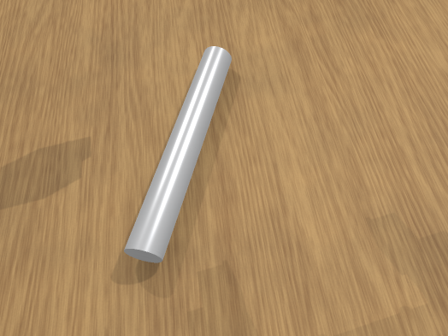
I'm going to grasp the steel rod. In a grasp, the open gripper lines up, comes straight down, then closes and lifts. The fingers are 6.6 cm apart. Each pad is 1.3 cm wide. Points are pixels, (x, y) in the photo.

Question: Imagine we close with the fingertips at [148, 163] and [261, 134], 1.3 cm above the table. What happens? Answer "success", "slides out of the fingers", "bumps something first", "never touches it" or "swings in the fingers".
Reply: slides out of the fingers
